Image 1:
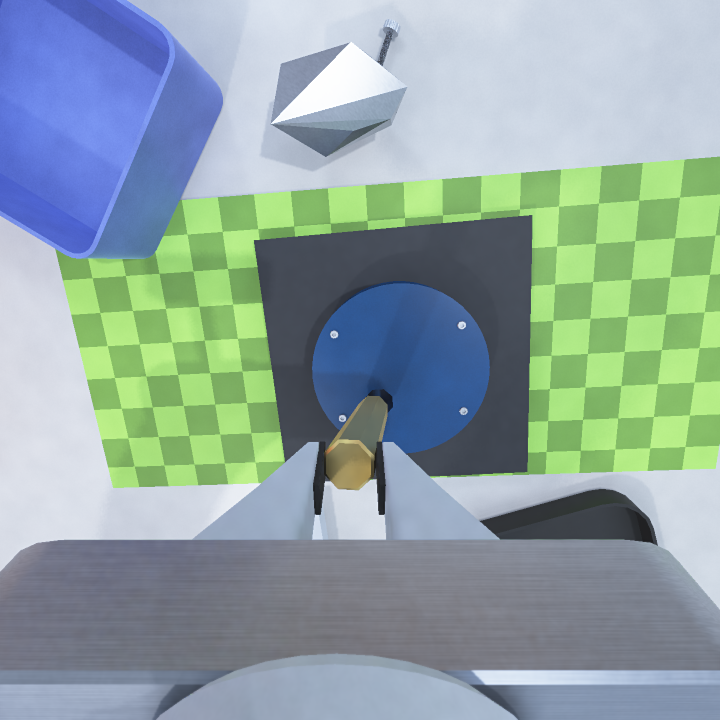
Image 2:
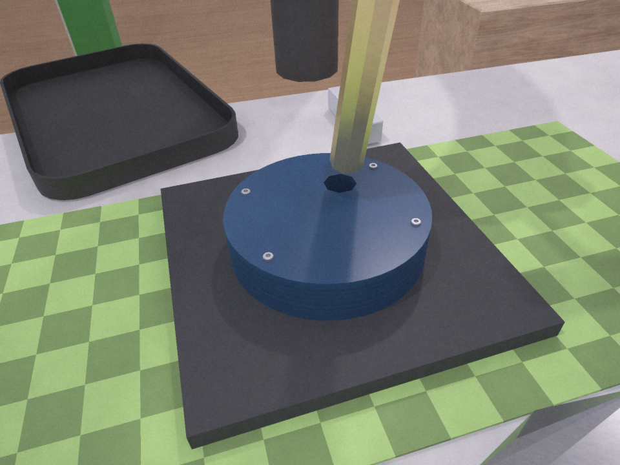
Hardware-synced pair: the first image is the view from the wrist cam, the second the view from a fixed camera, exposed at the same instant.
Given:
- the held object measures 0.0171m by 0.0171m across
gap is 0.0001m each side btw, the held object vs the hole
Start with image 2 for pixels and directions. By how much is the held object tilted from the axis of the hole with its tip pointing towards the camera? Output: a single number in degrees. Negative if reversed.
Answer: -10
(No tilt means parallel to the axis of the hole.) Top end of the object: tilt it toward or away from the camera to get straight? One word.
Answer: away
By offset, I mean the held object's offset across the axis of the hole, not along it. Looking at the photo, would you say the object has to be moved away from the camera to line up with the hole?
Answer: No
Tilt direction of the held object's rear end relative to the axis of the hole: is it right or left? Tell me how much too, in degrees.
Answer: right, 6°
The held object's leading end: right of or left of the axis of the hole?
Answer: right
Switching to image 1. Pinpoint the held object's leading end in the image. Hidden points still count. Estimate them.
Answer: [373, 409]
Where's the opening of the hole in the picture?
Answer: [378, 402]
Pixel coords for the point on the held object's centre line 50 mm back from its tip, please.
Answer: [364, 428]
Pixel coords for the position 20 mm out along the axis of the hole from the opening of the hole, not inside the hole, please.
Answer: [378, 414]
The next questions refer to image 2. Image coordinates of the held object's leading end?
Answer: [346, 163]
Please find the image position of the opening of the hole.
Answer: [340, 183]
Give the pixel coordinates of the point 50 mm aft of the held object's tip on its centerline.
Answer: [360, 83]
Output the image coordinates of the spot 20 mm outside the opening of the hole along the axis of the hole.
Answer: [340, 152]
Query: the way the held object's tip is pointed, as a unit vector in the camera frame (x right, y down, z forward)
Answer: [-0.07, 0.62, 0.78]
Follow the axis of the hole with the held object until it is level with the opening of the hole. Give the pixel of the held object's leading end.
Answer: [345, 182]
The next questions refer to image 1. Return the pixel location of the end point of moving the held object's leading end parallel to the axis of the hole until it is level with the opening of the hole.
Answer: [373, 402]
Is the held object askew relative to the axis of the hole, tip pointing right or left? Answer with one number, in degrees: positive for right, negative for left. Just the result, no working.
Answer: 4
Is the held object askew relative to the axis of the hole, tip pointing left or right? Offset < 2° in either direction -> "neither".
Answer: right
